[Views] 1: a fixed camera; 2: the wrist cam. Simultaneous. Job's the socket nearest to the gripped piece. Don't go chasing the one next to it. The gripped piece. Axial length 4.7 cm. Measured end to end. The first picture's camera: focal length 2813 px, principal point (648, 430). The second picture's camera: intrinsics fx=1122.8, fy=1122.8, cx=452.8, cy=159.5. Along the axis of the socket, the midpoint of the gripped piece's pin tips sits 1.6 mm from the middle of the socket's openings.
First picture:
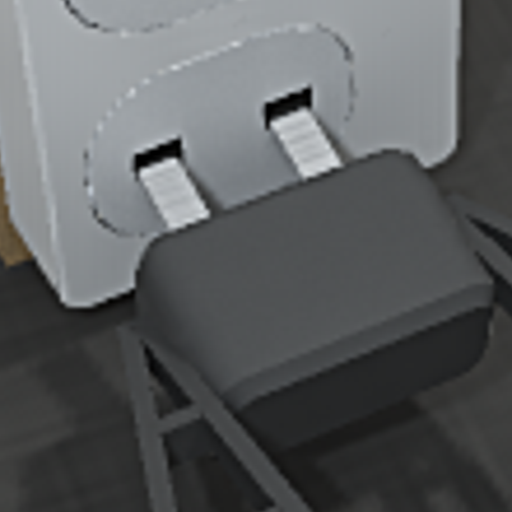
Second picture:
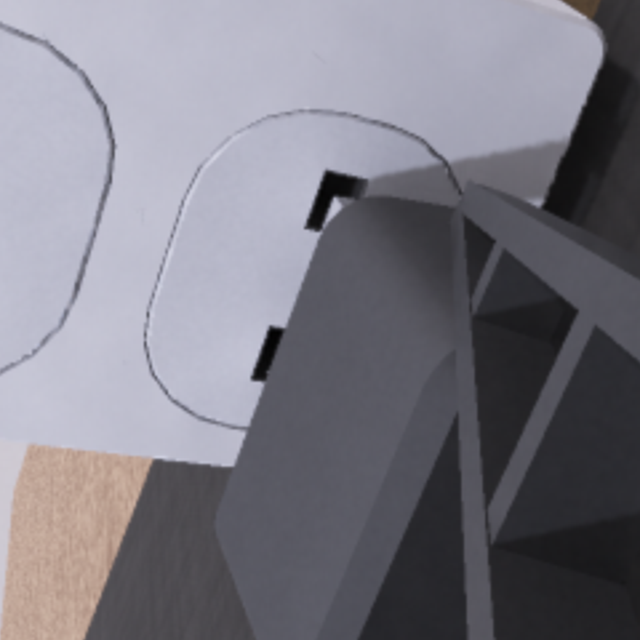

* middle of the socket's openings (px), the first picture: (223, 133)
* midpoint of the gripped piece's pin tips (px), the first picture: (221, 144)
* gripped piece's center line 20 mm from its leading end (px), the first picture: (281, 245)
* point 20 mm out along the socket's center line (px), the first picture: (285, 220)
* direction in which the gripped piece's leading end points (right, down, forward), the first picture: [-0.50, -0.79, 0.36]
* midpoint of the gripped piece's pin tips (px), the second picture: (310, 296)
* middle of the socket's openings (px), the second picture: (308, 282)
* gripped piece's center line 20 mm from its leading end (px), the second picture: (370, 392)
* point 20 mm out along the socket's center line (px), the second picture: (343, 369)
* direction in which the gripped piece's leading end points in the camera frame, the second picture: [-0.43, -0.43, 0.79]
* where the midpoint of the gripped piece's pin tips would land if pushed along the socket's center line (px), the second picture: (307, 290)
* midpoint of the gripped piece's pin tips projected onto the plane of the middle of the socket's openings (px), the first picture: (217, 137)
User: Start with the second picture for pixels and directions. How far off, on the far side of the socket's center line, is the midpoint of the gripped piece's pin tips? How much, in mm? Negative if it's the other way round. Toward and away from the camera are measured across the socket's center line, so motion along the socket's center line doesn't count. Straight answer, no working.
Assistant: 1
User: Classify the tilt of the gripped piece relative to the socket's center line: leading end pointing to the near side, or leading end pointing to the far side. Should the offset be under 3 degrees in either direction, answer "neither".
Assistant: near side
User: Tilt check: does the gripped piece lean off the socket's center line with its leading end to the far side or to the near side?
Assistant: near side
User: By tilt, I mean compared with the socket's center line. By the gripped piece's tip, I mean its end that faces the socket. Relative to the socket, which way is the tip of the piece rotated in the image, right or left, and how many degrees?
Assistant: Left, 7 degrees
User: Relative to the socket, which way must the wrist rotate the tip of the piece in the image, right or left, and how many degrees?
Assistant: Right, 7 degrees
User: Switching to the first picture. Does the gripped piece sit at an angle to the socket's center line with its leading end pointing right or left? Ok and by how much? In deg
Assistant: 4 degrees right
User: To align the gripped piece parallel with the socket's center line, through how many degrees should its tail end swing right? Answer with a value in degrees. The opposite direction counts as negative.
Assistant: 4
